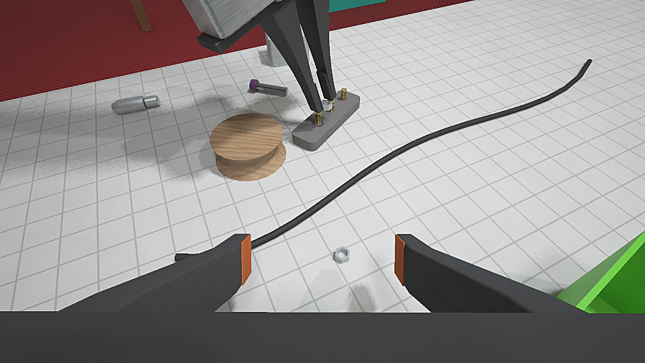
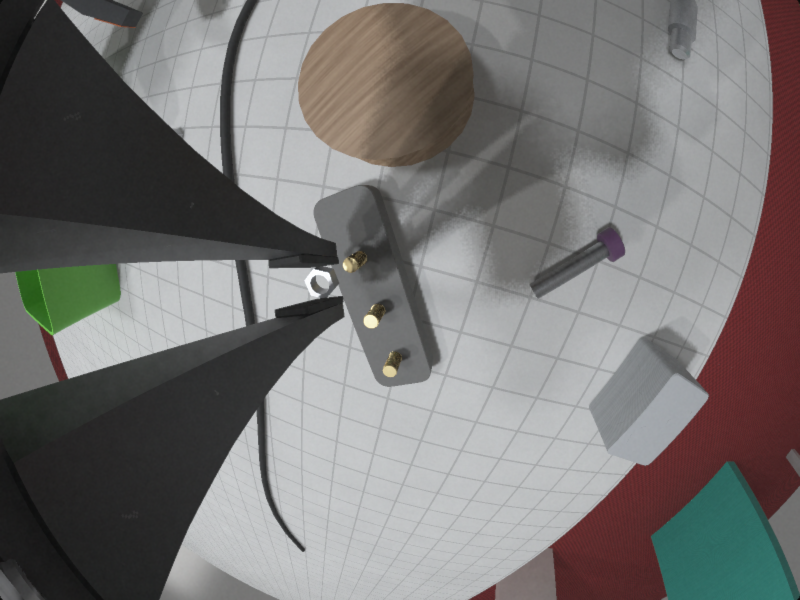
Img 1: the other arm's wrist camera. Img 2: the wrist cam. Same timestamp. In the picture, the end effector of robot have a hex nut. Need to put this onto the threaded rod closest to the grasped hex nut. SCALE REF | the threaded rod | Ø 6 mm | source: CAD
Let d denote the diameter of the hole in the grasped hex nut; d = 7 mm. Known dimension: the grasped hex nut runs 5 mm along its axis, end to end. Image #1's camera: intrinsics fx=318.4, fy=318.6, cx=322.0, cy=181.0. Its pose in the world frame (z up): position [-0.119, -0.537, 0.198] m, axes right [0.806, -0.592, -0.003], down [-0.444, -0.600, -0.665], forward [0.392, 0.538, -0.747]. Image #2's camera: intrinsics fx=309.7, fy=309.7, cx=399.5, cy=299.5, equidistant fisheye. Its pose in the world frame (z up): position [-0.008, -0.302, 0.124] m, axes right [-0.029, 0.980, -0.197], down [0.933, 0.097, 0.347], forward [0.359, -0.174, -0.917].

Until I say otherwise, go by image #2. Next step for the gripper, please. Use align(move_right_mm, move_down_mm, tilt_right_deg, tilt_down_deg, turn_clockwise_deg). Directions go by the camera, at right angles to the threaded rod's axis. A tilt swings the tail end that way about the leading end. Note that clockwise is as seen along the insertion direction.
align(7.0, -3.5, -3, -3, 0)
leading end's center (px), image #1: [325, 107]
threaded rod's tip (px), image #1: [318, 112]
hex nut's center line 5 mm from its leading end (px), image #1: [325, 102]
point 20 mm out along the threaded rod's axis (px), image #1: [317, 93]
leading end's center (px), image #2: [325, 279]
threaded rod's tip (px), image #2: [350, 265]
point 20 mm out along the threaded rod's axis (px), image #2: [327, 281]
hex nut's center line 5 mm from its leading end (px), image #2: [319, 284]
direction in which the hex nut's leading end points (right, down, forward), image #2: [0.14, -0.40, 0.91]
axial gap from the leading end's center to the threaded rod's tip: 0.0071 m
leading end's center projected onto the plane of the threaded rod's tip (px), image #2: [332, 273]
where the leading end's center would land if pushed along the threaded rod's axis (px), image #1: [325, 114]
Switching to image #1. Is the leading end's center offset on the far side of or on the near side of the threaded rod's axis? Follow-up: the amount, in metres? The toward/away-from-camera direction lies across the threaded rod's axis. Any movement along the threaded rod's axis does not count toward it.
0.0034 m to the near side
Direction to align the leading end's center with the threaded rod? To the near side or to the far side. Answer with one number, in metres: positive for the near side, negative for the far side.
-0.0034
